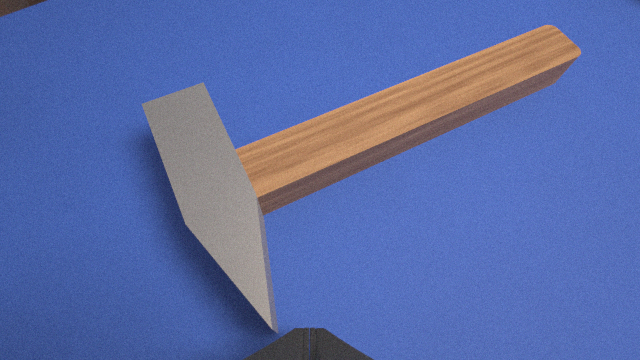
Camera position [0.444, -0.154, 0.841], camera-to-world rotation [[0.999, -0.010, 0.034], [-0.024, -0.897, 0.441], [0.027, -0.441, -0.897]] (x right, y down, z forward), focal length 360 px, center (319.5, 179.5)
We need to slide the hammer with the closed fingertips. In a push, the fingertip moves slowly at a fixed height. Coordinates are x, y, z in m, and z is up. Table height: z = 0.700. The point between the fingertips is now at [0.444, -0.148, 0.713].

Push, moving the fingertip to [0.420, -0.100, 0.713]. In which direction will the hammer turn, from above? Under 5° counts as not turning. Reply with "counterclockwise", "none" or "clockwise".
clockwise

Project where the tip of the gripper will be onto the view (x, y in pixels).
[245, 200]
